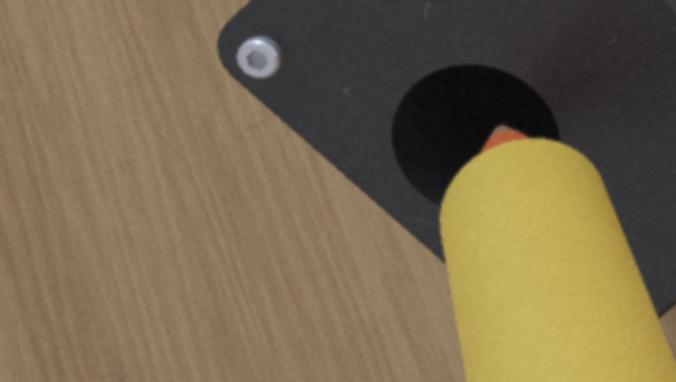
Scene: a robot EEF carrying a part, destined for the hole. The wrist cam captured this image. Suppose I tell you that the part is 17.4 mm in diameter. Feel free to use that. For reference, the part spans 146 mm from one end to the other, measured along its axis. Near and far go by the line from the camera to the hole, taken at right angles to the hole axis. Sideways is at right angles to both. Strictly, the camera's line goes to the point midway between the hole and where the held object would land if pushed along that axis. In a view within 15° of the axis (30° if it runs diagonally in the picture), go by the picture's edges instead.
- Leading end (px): (501, 132)
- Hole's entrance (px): (476, 141)
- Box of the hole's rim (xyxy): [391, 64, 560, 216]
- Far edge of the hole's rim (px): (440, 206)
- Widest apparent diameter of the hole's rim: 171 px
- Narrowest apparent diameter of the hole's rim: 149 px
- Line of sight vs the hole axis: 30°
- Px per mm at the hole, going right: 8.5
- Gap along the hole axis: 0.4 mm
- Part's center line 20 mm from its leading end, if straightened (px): (457, 214)
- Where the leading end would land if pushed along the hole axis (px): (502, 131)
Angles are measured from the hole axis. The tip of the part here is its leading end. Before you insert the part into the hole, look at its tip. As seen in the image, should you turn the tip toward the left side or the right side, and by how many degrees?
The right side, 17 degrees
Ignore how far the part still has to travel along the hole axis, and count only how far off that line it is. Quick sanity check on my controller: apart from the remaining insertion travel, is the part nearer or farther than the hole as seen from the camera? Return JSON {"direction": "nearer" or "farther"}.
{"direction": "nearer"}
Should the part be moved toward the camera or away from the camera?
away from the camera
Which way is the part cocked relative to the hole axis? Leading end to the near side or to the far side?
Far side
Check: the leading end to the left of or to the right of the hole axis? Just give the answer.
Right
